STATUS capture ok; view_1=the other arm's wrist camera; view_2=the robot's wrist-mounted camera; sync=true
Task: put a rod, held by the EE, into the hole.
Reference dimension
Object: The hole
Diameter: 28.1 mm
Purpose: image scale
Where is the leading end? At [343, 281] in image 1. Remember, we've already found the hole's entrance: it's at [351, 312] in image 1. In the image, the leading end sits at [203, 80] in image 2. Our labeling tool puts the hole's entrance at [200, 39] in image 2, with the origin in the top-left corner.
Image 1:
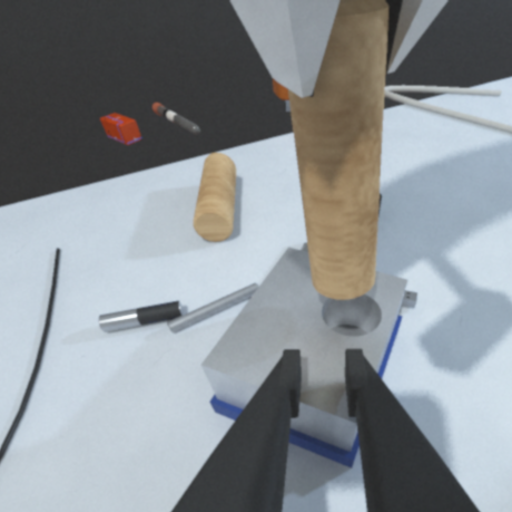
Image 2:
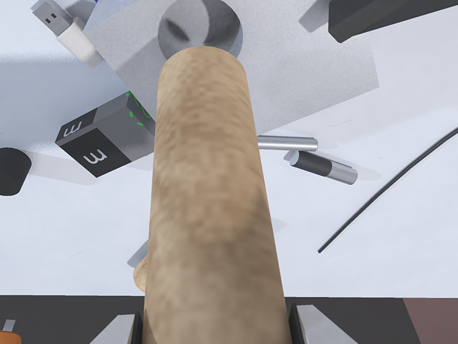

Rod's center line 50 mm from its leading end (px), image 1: [339, 162]
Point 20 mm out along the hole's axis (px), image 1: [355, 280]
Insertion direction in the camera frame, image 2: [-0.06, -0.72, 0.69]
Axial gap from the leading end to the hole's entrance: 14.9 mm
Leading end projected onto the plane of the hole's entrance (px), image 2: [202, 57]
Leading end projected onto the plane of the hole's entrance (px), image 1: [341, 305]
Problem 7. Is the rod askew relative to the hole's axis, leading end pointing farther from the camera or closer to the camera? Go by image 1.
Closer
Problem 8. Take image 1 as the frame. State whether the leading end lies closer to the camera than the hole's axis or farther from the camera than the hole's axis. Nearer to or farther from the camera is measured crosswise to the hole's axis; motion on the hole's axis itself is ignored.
Farther
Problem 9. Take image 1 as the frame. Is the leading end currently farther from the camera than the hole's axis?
Yes
